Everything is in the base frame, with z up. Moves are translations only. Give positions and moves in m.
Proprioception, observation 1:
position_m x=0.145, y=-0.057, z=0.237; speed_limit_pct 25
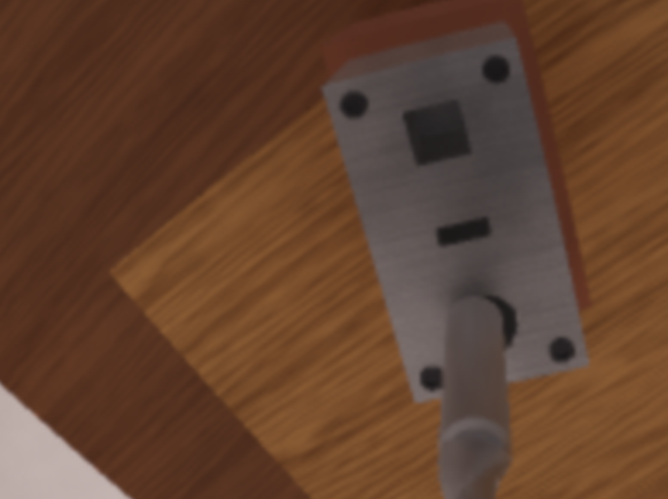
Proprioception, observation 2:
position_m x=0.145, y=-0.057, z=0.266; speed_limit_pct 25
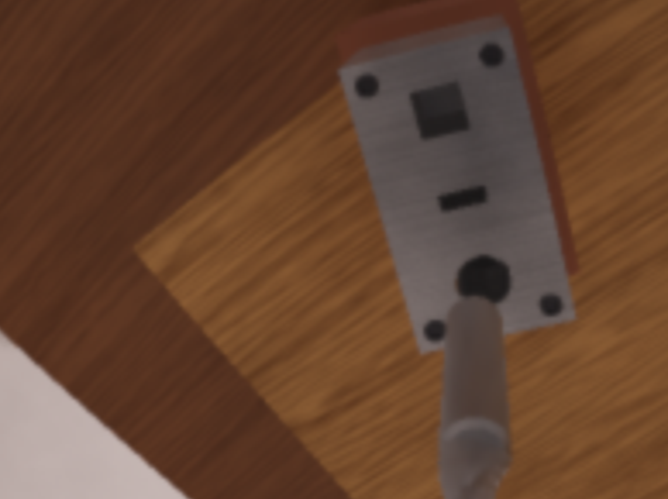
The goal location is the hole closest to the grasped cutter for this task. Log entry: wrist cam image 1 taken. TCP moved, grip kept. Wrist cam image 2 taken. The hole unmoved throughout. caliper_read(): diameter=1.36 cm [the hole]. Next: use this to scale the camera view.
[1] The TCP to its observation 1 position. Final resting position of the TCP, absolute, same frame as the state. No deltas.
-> x=0.145, y=-0.057, z=0.237
